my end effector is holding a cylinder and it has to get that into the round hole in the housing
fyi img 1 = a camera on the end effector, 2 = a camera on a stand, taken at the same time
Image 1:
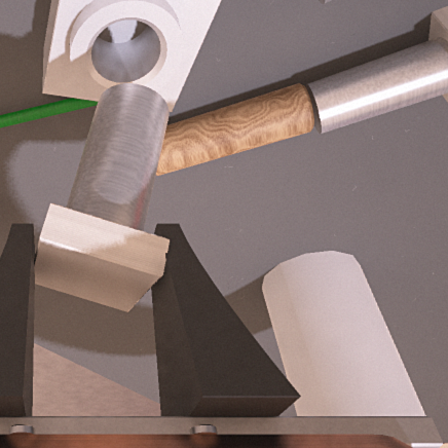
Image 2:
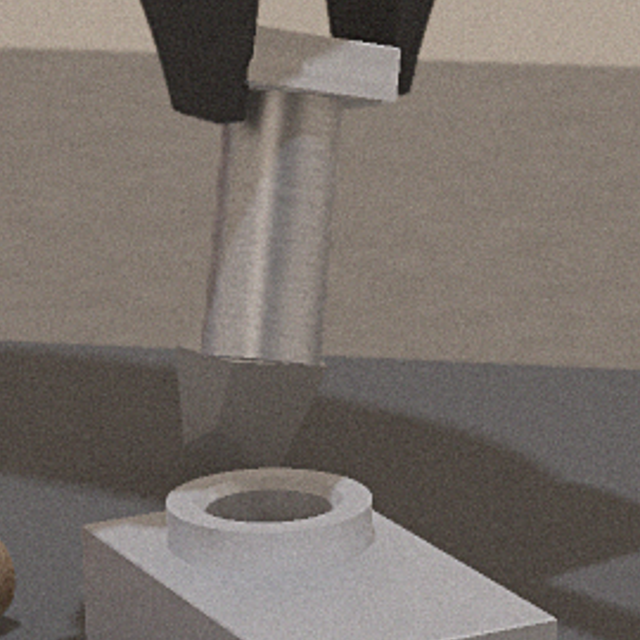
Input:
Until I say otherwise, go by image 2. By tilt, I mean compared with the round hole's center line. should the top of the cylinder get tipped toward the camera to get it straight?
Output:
yes

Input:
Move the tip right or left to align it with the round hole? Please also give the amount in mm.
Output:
right, 1.1 mm

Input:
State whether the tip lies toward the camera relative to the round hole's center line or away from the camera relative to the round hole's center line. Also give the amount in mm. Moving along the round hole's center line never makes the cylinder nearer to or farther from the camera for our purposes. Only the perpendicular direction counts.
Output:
away, 1.5 mm

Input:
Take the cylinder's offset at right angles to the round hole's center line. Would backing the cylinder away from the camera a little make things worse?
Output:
Yes
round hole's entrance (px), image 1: (126, 56)
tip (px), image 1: (132, 110)
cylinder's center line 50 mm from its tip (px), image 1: (98, 241)
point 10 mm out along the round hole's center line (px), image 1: (128, 72)
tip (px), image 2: (260, 360)
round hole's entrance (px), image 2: (269, 499)
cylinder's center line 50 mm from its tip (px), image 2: (284, 104)
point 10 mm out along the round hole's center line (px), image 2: (267, 450)
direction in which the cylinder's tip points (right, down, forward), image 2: [-0.09, 1.00, -0.01]
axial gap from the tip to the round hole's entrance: 28.0 mm
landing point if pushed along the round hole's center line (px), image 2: (263, 497)
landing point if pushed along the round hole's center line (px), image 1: (125, 61)
